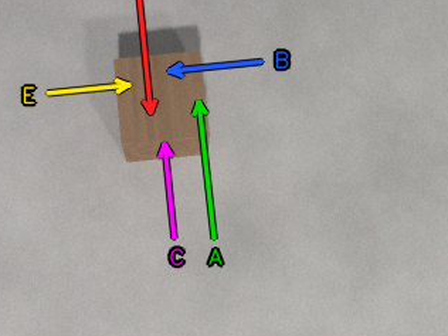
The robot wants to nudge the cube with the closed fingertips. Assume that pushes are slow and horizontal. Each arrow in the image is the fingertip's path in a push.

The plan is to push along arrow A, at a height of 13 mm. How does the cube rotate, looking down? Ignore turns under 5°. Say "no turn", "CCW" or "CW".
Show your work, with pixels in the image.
The push goes from [214, 238] to [198, 102].
In the image, it goes mostly up.
The center of mass is at [162, 108].
The push's line passes right of the center of mass.
Pushing up, right of the center of mass, turns it counterclockwise.
Answer: CCW
